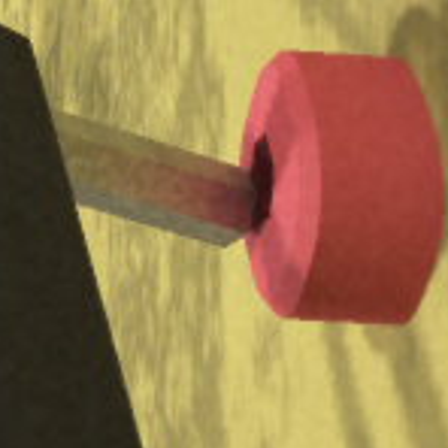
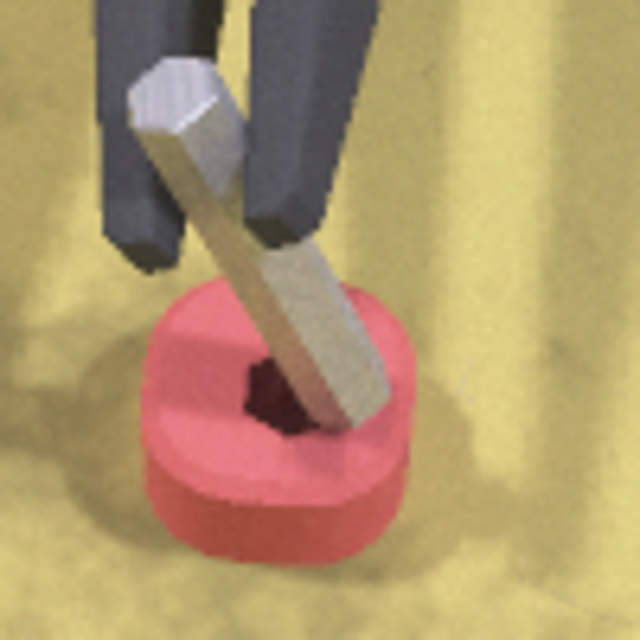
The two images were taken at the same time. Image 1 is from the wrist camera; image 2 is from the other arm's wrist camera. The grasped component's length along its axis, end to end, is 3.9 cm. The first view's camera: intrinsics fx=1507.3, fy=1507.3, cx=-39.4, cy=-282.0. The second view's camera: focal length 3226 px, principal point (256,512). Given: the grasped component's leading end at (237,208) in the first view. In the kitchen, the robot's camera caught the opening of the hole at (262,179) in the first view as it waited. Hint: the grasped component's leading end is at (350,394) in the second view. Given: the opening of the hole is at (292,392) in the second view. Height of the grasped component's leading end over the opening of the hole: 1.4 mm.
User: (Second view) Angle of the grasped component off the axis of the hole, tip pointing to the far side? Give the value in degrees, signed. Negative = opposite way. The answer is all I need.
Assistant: -5
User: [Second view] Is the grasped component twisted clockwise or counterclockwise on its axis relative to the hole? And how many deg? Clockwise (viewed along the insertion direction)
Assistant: 13° counterclockwise
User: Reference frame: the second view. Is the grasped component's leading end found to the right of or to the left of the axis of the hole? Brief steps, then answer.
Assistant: Tip at (350,394), hole at (292,392)
Gap along the axis ≈ 1.4 mm
Pushed straight in, it lands at (350,402)
Its miss has a component of 57.9 px right
Scale that way ≈ 12.56 px/mm
Offset = 57.9 / 12.56 = 4.6 mm
Final answer: Right
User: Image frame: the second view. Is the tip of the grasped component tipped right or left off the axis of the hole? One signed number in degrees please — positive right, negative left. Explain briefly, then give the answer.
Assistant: Tip at (350,394)
30 mm back along its center line: (214,166)
If it were straight, that would be at (367,185)
The difference has a component of 153.8 px left
At about 14.0 px/mm, that's 153.8 / 14.0 = 11.0 mm
Its tail end leans asin(11.0 / 30) = 22° that way, so its tip points right
Final answer: 22
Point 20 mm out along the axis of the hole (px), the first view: (46,166)
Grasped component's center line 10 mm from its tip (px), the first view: (146,181)
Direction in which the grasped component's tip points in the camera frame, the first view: [0.89, 0.35, 0.29]
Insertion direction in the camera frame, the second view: [-0.01, 0.46, 0.89]
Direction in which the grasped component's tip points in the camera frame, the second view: [0.35, 0.52, 0.78]
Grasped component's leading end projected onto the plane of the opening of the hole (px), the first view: (251,209)
